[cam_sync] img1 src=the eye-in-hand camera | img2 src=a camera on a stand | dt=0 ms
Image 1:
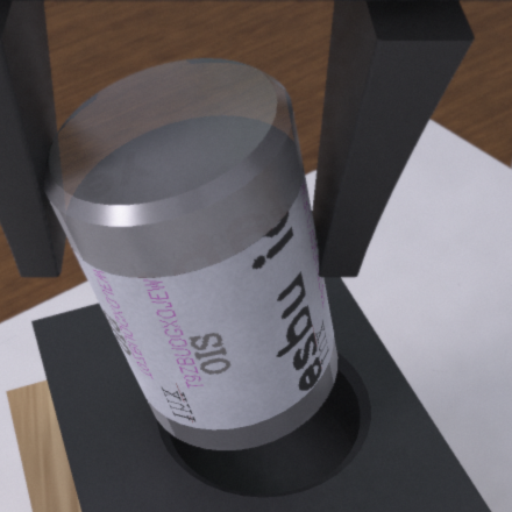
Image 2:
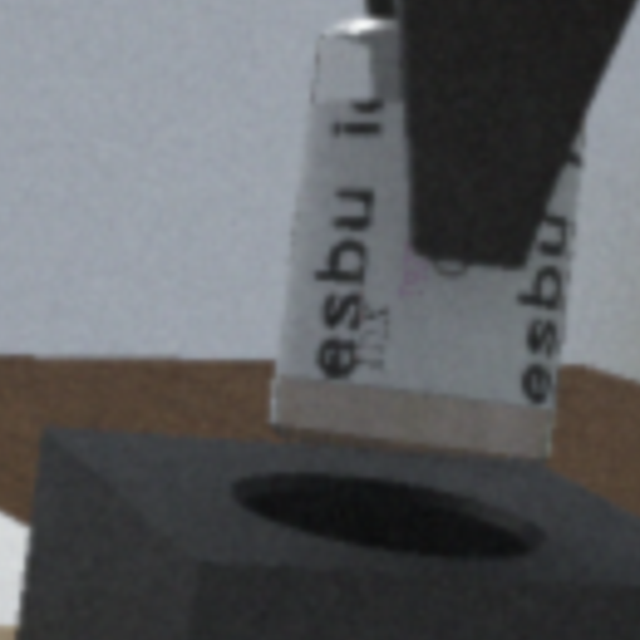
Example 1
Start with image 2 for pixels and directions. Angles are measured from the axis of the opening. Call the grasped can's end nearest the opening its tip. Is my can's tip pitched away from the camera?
No.

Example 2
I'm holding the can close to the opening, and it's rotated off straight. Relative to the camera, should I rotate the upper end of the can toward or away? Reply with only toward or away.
toward

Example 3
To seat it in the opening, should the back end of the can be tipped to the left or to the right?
right

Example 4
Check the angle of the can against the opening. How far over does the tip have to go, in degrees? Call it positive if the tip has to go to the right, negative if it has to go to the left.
-2°

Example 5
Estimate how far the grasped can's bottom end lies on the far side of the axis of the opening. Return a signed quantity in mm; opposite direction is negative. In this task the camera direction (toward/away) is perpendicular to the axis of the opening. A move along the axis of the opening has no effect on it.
4.3

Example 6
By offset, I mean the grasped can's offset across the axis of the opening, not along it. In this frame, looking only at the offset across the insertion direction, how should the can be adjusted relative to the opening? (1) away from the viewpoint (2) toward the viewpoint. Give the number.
2
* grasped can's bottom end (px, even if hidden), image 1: (242, 376)
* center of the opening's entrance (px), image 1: (262, 406)
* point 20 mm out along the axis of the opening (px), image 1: (262, 342)
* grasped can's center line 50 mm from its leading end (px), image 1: (176, 178)
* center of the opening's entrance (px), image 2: (387, 513)
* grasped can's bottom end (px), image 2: (406, 454)
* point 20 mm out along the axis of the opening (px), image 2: (407, 374)
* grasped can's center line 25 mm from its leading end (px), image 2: (426, 280)
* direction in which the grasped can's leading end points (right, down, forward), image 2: [-0.13, 0.99, -0.07]
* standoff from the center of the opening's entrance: 7.9 mm
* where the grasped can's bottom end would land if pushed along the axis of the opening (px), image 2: (398, 508)
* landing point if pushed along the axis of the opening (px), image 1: (243, 400)

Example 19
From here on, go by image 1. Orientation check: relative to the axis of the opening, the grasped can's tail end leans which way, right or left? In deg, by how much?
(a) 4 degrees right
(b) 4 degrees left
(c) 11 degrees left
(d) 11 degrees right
c
